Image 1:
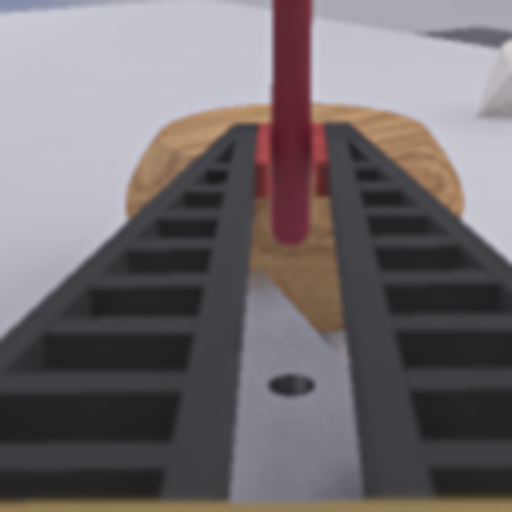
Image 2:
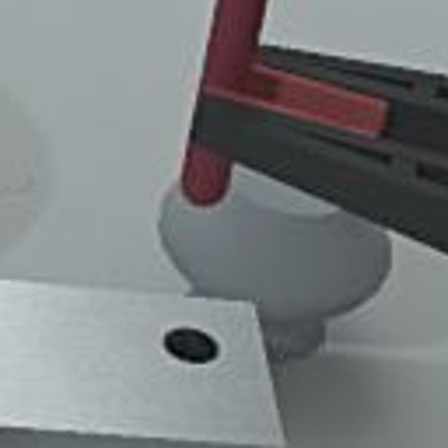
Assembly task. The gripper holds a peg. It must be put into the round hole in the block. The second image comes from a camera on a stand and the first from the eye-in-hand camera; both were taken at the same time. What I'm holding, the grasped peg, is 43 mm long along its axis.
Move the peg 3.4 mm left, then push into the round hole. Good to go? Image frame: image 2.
Not yet. That move goes the wrong way. Move the peg 3.4 mm right. Then slide it straight in.
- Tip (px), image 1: (290, 245)
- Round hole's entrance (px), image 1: (291, 385)
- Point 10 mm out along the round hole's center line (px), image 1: (290, 330)
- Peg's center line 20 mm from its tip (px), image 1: (291, 132)
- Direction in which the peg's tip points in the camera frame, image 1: [0.00, 0.99, 0.15]
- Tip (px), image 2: (200, 202)
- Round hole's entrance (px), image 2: (191, 345)
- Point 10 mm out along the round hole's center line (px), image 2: (204, 290)
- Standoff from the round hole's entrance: 24.1 mm
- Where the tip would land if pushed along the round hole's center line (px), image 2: (168, 338)
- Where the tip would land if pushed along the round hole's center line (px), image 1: (291, 376)
